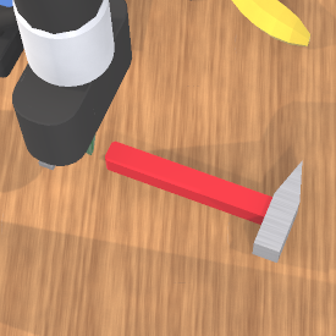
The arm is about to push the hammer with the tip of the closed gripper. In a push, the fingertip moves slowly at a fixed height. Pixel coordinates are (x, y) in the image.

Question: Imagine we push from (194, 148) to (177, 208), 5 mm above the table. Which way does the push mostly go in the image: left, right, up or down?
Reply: down

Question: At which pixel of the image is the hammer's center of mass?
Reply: (270, 214)

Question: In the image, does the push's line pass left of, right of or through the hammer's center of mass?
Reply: Left of it

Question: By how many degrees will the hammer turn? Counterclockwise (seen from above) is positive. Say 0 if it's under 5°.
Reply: 26
